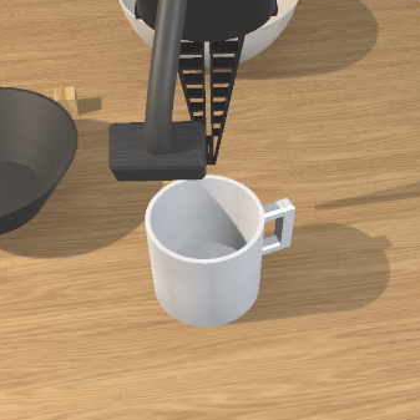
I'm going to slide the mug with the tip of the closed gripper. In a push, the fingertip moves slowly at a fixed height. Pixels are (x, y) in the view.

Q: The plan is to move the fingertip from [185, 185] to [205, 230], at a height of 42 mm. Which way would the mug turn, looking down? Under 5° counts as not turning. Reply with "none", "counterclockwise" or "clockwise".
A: none
